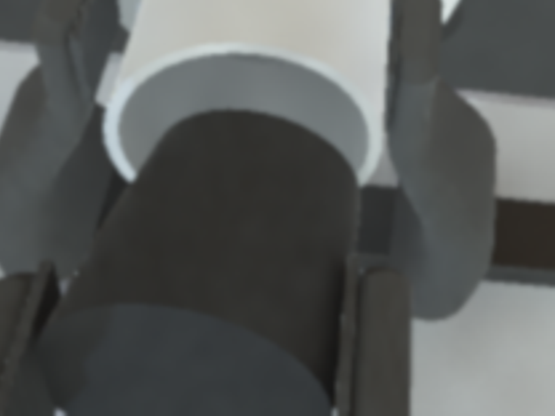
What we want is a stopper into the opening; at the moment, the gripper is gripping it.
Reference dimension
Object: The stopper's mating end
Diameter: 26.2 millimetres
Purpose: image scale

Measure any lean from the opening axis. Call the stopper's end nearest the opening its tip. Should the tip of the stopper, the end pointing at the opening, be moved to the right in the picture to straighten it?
No
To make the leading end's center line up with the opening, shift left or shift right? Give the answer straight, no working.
Left
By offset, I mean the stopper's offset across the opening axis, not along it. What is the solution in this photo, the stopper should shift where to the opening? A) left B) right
A
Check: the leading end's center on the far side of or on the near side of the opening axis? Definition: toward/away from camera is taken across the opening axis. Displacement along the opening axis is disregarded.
Far side
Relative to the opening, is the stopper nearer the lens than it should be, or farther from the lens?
Farther
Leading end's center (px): (257, 180)
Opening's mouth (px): (245, 140)
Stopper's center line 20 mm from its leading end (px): (194, 360)
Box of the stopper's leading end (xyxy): [154, 109, 360, 245]
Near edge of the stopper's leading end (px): (268, 113)
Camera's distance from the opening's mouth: 12.8 cm
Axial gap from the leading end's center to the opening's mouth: 1.9 mm
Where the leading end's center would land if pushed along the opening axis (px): (259, 166)
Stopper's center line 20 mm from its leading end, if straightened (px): (227, 361)
